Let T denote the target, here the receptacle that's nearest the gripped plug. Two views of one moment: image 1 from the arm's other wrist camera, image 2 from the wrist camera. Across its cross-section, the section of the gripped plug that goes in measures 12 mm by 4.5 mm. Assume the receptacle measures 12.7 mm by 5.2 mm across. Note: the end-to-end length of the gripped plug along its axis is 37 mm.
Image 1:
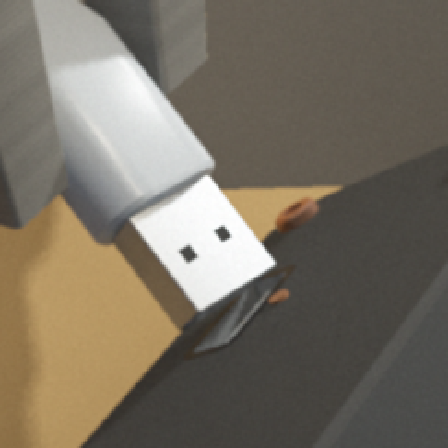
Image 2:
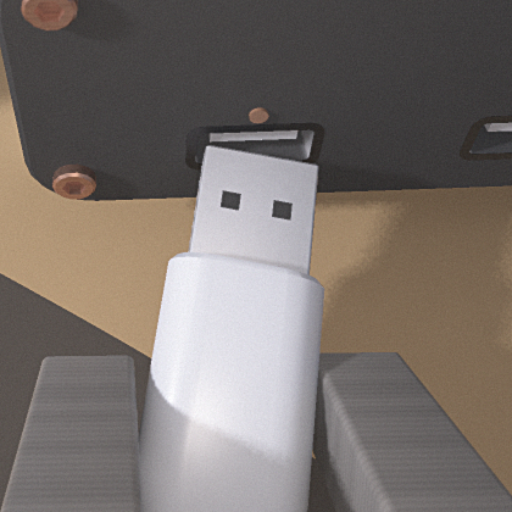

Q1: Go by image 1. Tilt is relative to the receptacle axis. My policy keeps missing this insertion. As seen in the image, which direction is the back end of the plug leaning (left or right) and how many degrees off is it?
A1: Left, 3.4 degrees

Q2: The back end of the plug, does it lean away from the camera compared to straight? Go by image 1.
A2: Yes
